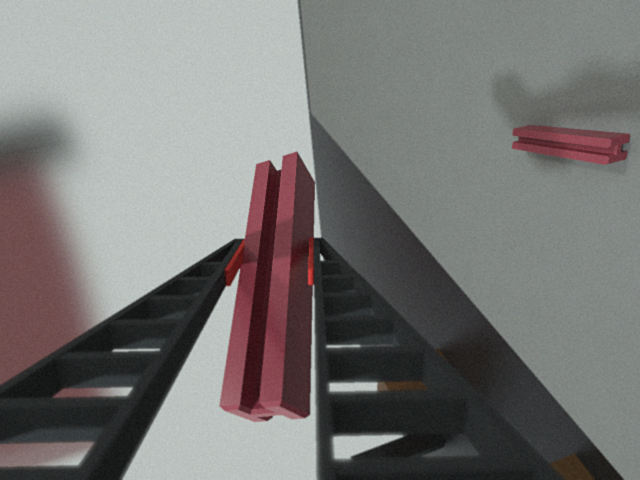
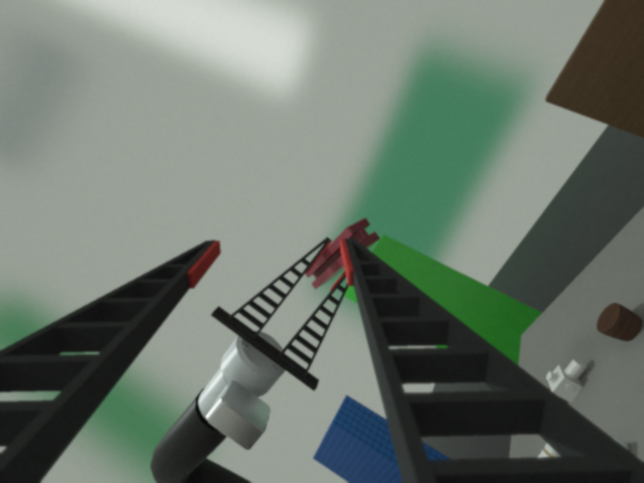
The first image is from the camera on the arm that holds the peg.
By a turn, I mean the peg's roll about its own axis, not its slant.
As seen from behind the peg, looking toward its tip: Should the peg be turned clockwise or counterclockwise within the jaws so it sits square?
clockwise

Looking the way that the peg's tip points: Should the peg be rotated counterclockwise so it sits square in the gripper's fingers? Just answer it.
no
